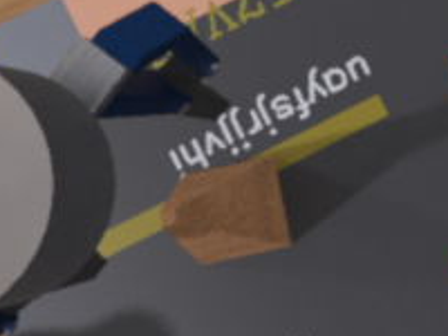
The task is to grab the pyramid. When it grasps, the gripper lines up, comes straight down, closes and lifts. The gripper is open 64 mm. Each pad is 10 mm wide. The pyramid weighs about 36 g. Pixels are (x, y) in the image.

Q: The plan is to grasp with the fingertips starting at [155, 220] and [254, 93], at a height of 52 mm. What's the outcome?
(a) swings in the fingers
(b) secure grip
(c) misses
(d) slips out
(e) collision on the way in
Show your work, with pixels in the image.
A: Way in: clear.
The fingers overlap it by 24 mm from their tips.
They meet a corner or a slope.
That's too steep for friction to hold.
Answer: d
